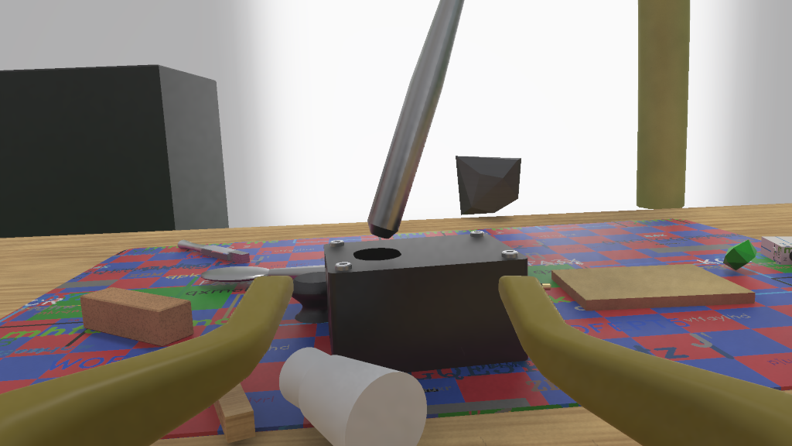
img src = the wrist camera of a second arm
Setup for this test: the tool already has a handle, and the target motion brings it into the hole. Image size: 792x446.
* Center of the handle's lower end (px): [379, 235]
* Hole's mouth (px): [377, 253]
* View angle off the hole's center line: 78°
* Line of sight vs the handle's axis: 83°
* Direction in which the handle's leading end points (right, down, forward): [-0.30, 0.95, 0.09]
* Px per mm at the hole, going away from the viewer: 0.6
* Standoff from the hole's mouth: 6.9 mm
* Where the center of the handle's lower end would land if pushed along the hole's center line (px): [380, 253]
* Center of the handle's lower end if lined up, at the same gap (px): [376, 236]

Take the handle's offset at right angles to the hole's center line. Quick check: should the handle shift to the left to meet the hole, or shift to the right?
It should shift to the left.

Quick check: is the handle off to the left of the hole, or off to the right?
It's off to the right.

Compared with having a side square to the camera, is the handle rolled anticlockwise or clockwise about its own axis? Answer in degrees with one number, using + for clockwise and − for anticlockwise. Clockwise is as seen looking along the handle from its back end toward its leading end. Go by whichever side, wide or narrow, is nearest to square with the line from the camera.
-11

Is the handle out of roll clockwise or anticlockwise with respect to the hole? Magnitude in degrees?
Anticlockwise, 2°

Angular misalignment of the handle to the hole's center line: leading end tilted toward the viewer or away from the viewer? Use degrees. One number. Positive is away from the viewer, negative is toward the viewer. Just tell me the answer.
-3

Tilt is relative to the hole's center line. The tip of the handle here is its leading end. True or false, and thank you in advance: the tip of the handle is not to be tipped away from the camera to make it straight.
False
